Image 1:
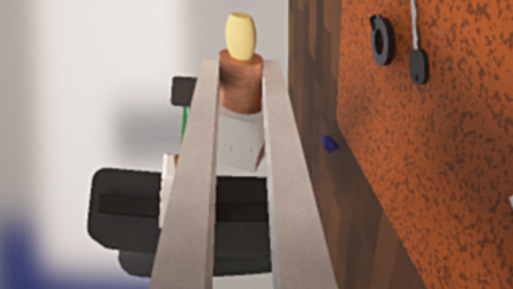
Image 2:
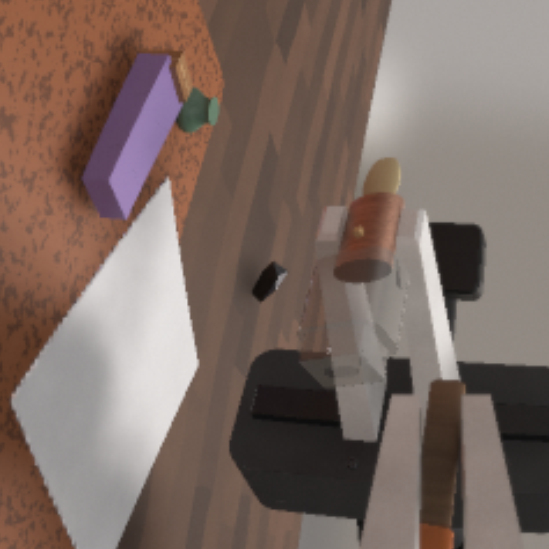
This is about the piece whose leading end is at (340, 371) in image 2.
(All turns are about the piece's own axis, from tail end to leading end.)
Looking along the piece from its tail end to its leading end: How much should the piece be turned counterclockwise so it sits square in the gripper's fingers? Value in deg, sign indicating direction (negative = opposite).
20

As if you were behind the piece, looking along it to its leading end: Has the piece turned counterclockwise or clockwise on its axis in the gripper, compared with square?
Clockwise

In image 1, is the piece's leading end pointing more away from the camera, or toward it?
Away
